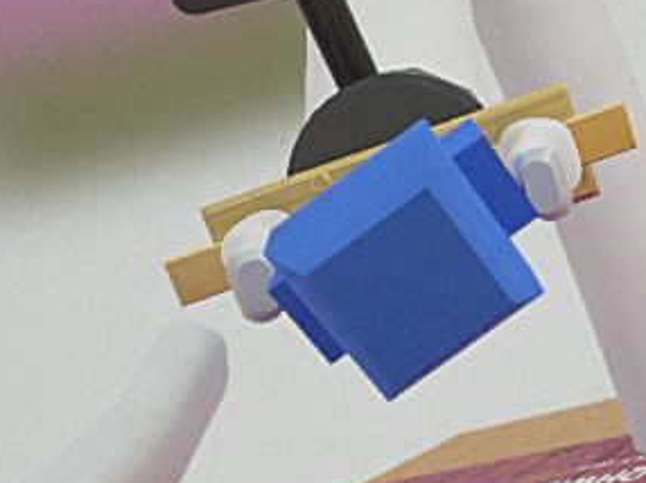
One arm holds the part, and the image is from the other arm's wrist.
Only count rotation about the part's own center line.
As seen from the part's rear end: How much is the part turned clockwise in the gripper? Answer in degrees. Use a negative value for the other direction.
+17

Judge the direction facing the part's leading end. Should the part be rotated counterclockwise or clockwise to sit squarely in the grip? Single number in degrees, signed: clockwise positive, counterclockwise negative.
+17

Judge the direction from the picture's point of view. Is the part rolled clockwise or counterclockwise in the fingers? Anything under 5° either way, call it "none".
counterclockwise

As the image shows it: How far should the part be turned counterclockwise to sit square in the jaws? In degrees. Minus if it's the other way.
-17
